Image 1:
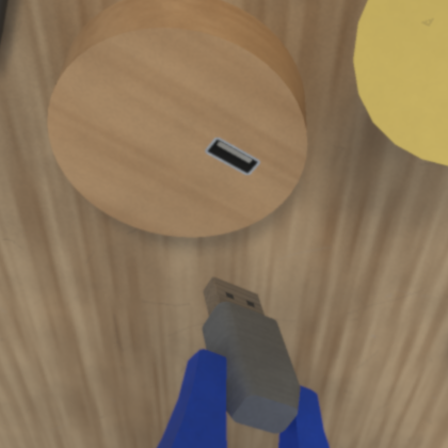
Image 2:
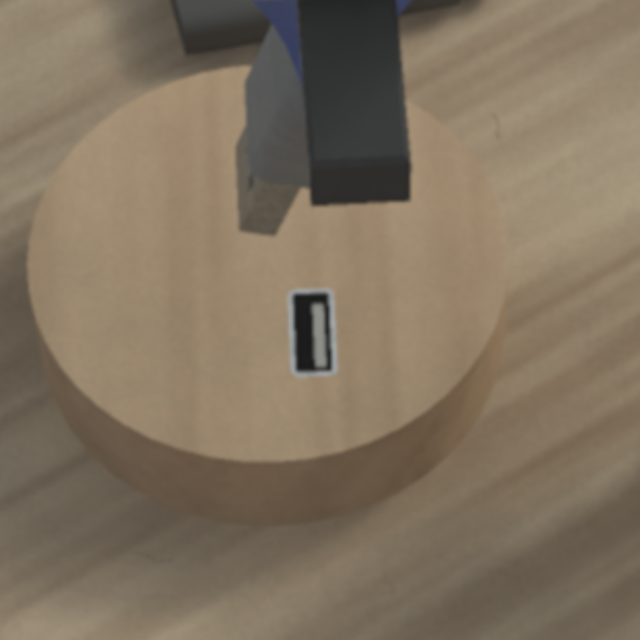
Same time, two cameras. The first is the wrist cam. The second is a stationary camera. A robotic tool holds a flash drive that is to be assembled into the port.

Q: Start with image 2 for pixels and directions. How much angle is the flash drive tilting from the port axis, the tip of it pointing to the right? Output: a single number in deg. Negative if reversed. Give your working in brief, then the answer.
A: Tip at (254, 192)
10 mm back along its center line: (279, 143)
If it were straight, that would be at (251, 139)
The difference has a component of 27.9 px to the right
At about 8.81 px/mm, that's 27.9 / 8.81 = 3.2 mm
Its rear end leans asin(3.2 / 10) = 19° that way, so its tip points to the left
=> -19
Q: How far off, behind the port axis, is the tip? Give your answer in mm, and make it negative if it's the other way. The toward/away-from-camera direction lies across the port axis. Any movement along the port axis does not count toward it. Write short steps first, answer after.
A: Image 2: tip at (254, 192), port at (312, 332)
Image 1: tip at (230, 292), port at (232, 156)
Let g be the gap along the axis, d the offset away from image 2's camera, and s the offset to the right in image 2
s ≈ -6.2 mm
In image 2 it looks 16.5 mm out along the axis: 0.55 g + 0.83 d + 0.01 s = 16.5
In image 1 it looks 29.8 mm out along the axis: 0.63 g - 0.39 d - 0.68 s = 29.8
Solving: g = 37.6 mm, d = -4.9 mm
=> -4.9
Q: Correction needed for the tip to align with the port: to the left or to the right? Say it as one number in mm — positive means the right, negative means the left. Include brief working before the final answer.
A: Tip at (254, 192), port at (312, 332)
Gap along the axis ≈ 37.6 mm
Pushed straight in, it lands at (266, 368)
Its miss has a component of 47.7 px to the left
Scale that way ≈ 7.75 px/mm
Offset = 47.7 / 7.75 = 6.2 mm
=> 6.2
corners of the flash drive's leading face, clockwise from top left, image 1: (212, 275), (258, 293), (247, 308), (202, 290)
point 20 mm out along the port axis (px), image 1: (229, 211)
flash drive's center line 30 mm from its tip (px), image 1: (256, 384)
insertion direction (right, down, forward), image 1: [0.00, -0.75, 0.66]
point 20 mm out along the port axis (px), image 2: (308, 241)
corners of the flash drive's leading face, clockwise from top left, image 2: (234, 146), (270, 151), (275, 237), (238, 232)
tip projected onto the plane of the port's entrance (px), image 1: (236, 181)
